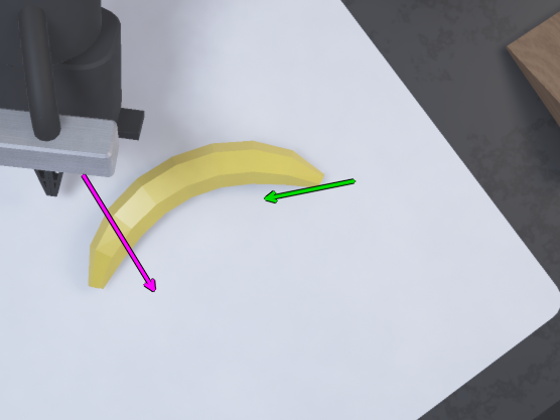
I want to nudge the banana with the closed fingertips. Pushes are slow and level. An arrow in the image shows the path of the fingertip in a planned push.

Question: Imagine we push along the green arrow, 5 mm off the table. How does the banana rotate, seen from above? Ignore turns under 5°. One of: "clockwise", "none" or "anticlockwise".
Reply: none
